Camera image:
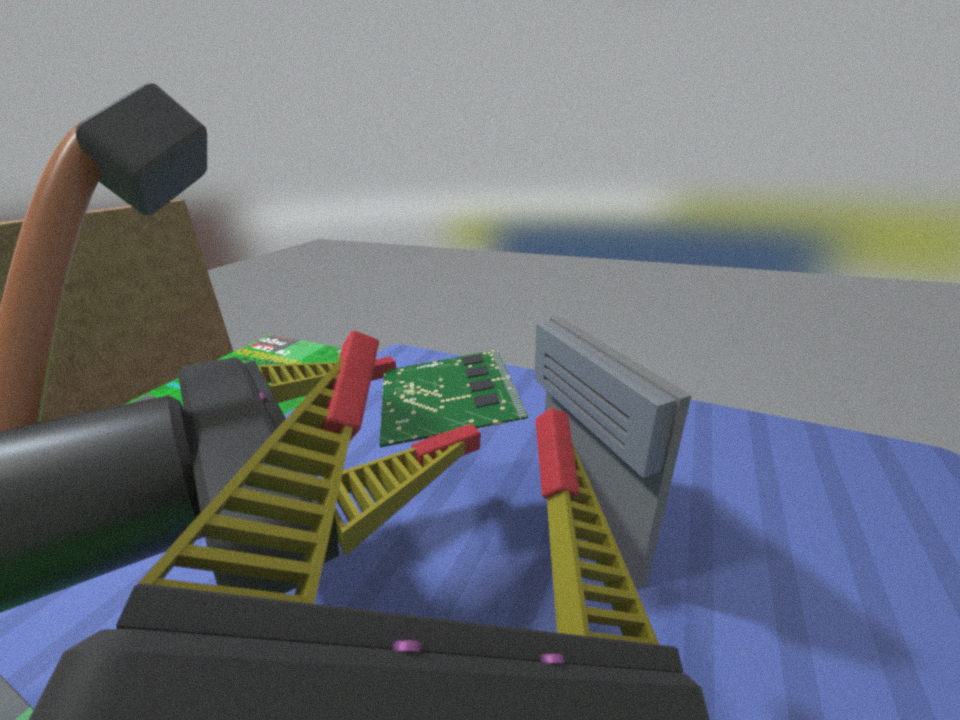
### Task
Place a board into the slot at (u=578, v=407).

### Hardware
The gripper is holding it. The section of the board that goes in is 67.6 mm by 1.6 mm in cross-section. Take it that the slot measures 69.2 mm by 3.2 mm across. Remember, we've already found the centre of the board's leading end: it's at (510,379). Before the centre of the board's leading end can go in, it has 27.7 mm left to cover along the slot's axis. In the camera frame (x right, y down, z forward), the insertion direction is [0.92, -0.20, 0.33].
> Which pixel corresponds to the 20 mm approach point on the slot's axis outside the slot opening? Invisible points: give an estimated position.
(544,417)
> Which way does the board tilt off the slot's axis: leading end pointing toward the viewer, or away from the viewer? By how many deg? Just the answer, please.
14° toward
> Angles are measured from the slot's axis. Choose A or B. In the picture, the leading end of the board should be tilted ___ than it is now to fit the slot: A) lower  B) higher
B
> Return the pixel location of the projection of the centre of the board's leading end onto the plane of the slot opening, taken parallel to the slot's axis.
(557,368)
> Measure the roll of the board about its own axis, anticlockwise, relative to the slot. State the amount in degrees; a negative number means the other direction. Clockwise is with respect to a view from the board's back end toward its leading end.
0
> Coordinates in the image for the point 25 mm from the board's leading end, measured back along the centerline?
(462,388)
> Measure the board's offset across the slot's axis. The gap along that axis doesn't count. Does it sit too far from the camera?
Yes.
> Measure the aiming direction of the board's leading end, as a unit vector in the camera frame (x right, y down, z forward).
[0.98, -0.18, 0.08]
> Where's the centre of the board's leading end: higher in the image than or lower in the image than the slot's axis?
Higher
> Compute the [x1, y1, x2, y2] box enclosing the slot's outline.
[543, 374, 625, 450]
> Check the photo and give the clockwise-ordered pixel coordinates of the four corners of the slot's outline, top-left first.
(543,374), (625,444), (624,450), (543,379)
